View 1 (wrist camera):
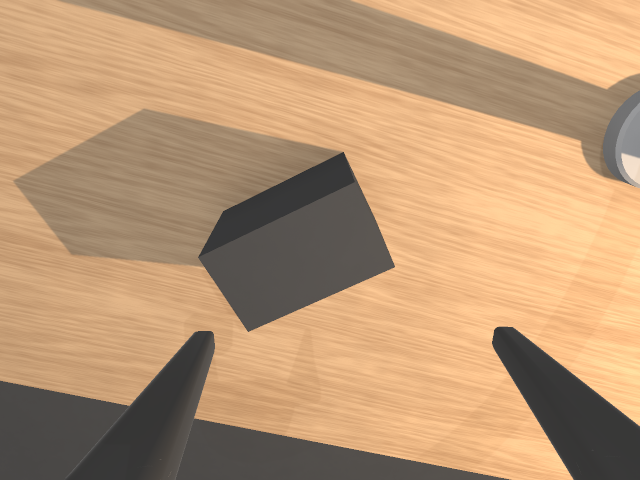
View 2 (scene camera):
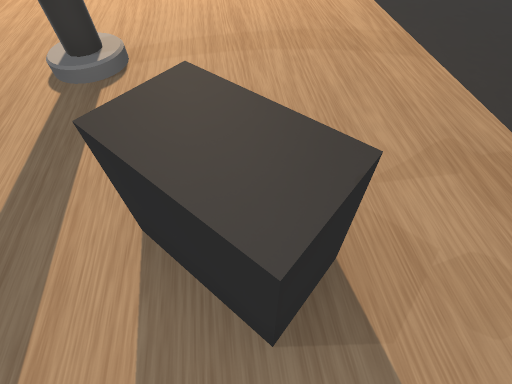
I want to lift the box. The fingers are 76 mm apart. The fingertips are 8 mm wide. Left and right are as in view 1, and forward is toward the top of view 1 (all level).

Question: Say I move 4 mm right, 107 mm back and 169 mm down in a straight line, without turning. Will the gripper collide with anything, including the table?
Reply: No
